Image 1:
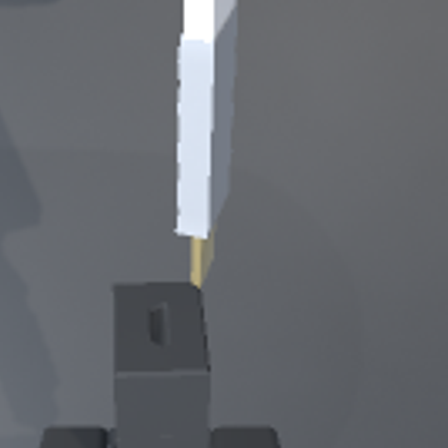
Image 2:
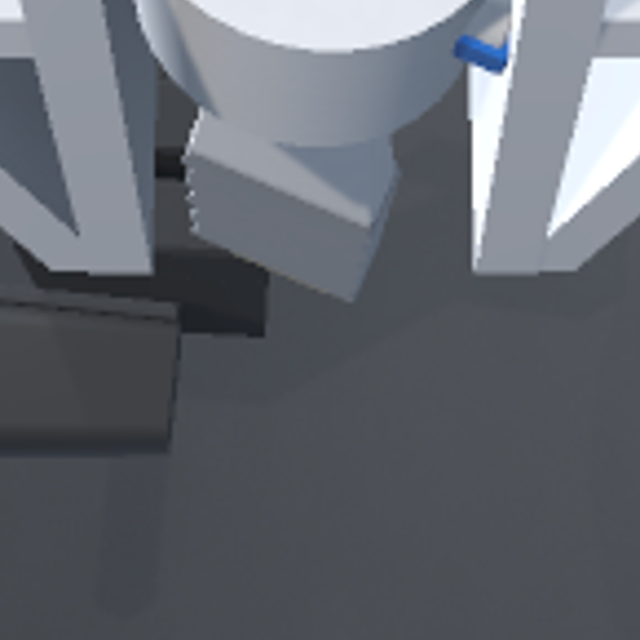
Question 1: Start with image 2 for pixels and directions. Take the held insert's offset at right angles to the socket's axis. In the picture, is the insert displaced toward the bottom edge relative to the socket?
Yes

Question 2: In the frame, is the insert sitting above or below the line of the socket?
Below

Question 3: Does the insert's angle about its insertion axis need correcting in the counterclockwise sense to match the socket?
Yes.

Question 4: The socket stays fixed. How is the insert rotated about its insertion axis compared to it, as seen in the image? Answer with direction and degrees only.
clockwise 20 degrees

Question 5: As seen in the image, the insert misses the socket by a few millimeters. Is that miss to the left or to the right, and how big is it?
To the right, 8 mm
